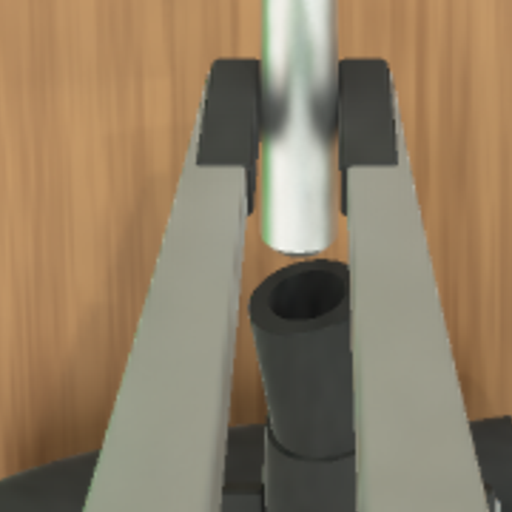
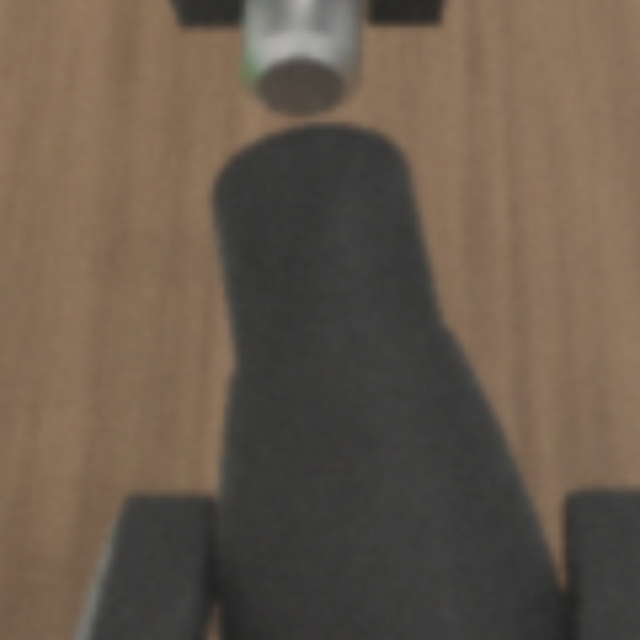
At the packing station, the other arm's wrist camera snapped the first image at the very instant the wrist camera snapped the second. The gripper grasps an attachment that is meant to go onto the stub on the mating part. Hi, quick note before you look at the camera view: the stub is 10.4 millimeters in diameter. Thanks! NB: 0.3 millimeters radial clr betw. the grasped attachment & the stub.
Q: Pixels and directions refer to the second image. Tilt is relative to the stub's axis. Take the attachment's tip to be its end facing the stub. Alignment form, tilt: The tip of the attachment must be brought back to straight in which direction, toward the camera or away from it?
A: The tip must be brought back 4° away from the camera.
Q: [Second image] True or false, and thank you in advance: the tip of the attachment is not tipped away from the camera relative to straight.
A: True
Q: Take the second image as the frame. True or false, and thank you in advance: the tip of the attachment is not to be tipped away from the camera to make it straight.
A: False
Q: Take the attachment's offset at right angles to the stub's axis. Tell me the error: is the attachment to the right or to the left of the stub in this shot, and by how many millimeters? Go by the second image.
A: To the right, 1 millimeter
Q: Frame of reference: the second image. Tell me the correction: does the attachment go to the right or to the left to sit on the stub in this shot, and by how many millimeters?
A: To the left, 1 millimeter
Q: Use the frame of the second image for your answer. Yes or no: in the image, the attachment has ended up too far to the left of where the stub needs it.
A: No
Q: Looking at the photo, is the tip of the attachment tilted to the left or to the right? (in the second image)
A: To the left.
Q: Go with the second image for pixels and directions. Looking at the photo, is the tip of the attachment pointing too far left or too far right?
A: It's pointing too far left.
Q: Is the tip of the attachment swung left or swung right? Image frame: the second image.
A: It's swung left.
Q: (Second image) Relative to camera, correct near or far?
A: Near
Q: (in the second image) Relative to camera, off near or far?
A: Far
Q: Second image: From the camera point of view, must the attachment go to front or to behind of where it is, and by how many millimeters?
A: To front, 3 mm
